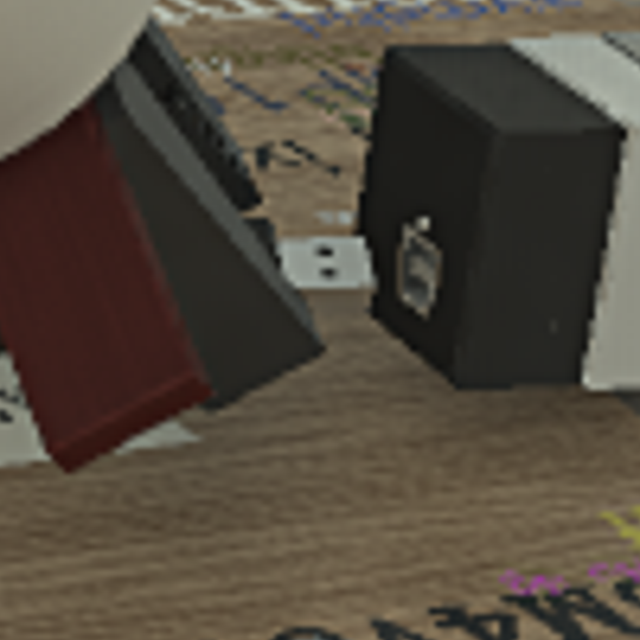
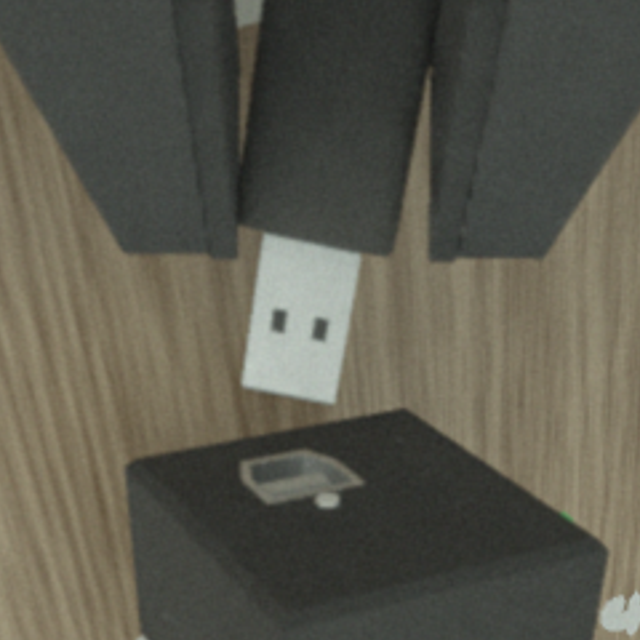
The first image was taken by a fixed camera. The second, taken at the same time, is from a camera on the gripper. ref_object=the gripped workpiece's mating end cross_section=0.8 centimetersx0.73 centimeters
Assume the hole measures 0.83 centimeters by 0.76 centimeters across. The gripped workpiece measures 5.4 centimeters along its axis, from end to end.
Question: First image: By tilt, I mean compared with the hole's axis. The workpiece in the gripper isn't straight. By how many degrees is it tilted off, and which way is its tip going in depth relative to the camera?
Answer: 15°, tip toward the camera
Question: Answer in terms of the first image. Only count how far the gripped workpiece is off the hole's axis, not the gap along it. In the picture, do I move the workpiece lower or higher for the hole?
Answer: Move it higher in the picture.
